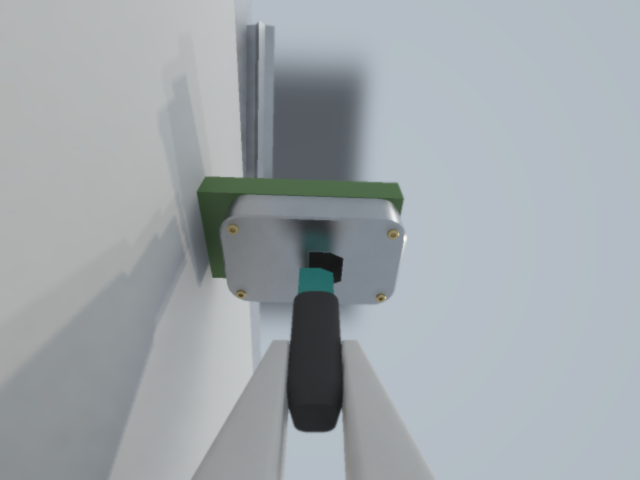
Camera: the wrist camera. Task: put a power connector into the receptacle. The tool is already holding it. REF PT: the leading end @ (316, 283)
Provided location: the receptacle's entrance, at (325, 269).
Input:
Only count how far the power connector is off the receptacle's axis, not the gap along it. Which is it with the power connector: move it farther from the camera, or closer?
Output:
Move it closer to the camera, 3.1 mm.
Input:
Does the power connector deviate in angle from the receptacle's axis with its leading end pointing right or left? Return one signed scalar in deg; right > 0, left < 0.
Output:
0.0
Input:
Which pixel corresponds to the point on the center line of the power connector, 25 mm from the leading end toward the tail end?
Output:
(315, 336)
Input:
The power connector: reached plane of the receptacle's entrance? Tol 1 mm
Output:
no
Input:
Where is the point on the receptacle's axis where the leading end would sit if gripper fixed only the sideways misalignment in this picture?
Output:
(325, 277)
